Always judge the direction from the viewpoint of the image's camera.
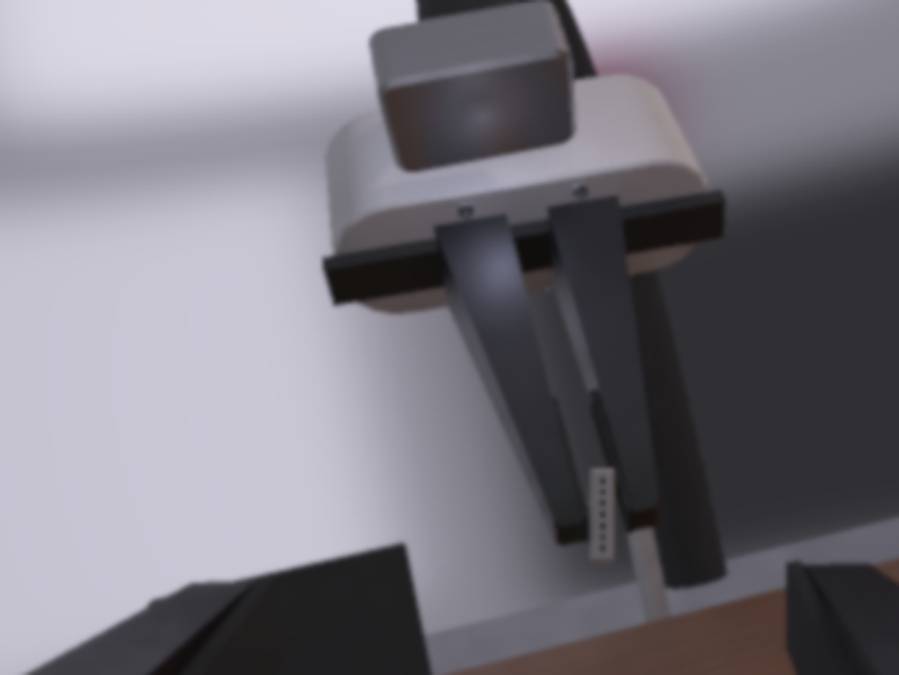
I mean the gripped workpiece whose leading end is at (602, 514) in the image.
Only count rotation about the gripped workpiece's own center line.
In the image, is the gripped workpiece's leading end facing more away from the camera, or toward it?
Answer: toward
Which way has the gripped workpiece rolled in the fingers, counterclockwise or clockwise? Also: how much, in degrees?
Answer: 12° clockwise
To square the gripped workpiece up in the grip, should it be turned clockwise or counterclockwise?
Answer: counterclockwise
